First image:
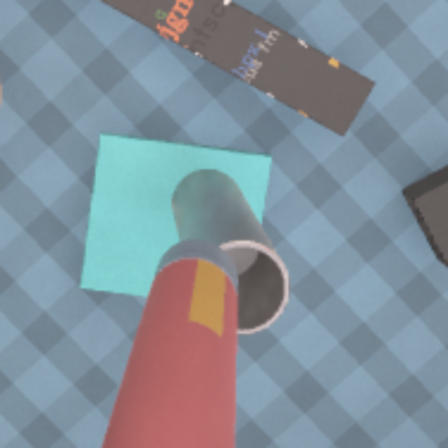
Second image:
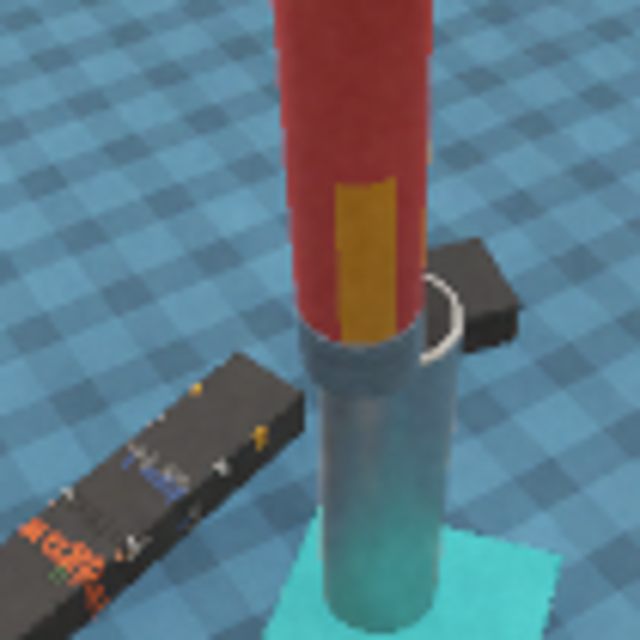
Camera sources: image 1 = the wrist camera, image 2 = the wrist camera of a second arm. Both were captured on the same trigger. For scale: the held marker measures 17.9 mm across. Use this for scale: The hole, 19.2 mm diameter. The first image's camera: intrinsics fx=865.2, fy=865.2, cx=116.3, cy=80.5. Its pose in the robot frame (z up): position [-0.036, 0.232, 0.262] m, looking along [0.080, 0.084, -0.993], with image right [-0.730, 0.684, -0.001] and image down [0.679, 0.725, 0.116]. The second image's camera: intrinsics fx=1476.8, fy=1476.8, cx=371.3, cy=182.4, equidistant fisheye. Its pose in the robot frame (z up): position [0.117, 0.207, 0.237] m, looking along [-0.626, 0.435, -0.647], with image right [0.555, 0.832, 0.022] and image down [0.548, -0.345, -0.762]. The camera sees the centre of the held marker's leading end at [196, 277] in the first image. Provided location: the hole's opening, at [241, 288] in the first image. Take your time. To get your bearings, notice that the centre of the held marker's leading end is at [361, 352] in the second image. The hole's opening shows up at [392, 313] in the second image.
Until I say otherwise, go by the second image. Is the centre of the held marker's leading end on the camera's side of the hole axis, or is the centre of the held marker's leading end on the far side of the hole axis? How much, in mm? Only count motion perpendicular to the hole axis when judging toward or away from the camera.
Camera's side, 9.5 mm
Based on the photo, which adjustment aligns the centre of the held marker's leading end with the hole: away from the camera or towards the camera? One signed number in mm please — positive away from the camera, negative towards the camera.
9.5
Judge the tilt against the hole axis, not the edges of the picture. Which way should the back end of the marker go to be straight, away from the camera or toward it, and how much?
Away from the camera, 8 degrees.
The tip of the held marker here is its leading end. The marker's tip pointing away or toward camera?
away
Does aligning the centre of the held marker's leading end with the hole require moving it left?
No
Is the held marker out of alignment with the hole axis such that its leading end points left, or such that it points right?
Right
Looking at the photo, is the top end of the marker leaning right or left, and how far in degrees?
Left, 2°
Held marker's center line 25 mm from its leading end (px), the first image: [189, 321]
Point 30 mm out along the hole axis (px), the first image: [264, 346]
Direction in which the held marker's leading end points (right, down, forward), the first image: [0.14, -0.11, 0.98]
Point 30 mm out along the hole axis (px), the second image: [398, 160]
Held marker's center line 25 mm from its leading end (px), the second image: [358, 244]
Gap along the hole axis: 1.3 mm
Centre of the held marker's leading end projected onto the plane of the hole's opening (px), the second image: [361, 358]
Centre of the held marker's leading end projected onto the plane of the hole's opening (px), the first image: [196, 275]
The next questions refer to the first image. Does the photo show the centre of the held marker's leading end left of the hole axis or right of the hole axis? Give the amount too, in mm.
Left, 8.6 mm
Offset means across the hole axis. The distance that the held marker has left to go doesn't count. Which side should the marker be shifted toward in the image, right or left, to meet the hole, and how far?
Right, 8.6 mm
